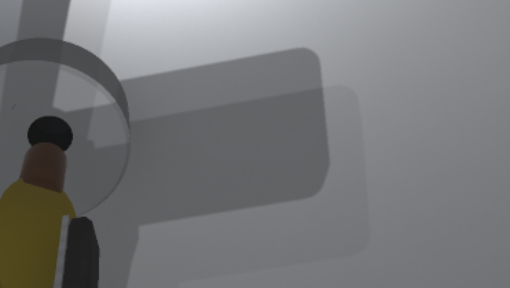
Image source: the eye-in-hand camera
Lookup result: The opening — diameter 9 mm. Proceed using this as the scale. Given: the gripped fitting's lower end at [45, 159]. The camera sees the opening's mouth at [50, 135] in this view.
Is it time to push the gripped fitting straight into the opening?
Yes. It's lined up and straight, so push it straight in.
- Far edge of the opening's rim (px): [46, 155]
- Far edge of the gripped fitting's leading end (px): [42, 177]
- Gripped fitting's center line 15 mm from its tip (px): [35, 213]
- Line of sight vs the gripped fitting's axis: 34°
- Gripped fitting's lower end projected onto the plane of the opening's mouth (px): [50, 137]
